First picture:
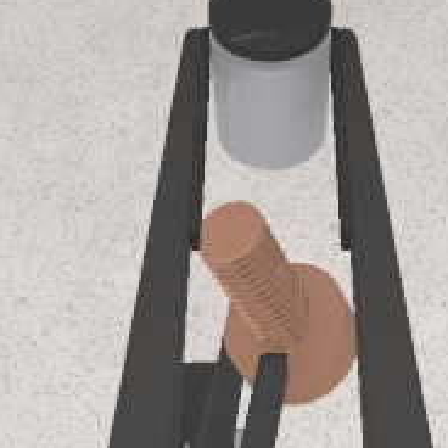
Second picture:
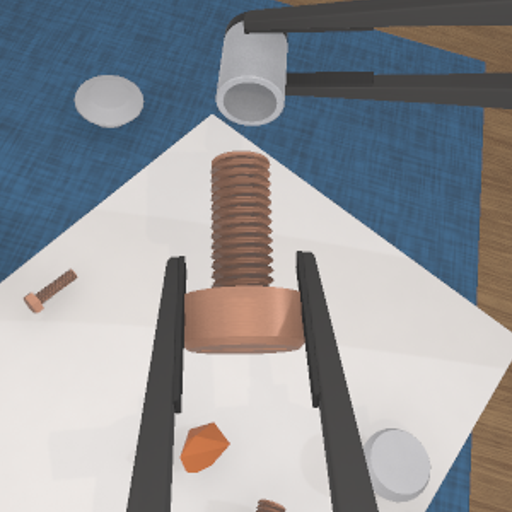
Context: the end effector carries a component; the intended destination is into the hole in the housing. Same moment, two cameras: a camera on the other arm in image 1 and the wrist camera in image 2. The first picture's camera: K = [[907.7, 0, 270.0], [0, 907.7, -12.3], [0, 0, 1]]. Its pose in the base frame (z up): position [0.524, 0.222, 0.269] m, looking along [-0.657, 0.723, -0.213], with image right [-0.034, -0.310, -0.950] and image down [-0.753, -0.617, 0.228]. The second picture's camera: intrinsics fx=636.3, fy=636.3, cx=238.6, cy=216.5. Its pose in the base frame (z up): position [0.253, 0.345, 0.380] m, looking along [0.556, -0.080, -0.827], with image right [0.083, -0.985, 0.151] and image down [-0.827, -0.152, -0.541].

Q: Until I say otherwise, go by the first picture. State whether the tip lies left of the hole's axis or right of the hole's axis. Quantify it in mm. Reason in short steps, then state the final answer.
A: Tip at (228, 229), hole at (271, 127)
Gap along the axis ≈ 31.7 mm
Pushed straight in, it lands at (221, 132)
Its miss has a component of 50.9 px left
Scale that way ≈ 5.27 px/mm
Offset = 50.9 / 5.27 = 9.7 mm
Answer: 9.7 mm left
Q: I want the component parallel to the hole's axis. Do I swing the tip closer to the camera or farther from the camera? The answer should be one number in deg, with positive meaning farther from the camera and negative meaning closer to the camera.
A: -3
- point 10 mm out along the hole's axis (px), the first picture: (272, 160)
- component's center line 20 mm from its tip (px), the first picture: (260, 281)
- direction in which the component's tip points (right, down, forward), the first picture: [-0.34, -0.74, -0.58]
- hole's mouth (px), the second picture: (249, 102)
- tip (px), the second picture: (240, 161)
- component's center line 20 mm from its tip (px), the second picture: (241, 234)
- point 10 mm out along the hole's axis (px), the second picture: (247, 126)
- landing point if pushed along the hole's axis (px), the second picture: (248, 78)
